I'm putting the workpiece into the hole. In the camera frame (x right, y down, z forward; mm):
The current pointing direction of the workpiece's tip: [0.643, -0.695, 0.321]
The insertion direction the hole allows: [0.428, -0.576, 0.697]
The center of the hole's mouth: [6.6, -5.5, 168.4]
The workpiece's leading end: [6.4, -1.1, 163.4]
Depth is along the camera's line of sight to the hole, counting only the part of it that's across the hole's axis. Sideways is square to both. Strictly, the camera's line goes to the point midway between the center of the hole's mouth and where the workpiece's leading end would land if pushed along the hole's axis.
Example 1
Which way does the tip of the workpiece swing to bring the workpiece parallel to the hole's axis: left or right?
left
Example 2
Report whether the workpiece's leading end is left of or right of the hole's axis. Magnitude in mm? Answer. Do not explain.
right, 2.5 mm
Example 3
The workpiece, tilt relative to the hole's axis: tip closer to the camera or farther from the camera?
closer
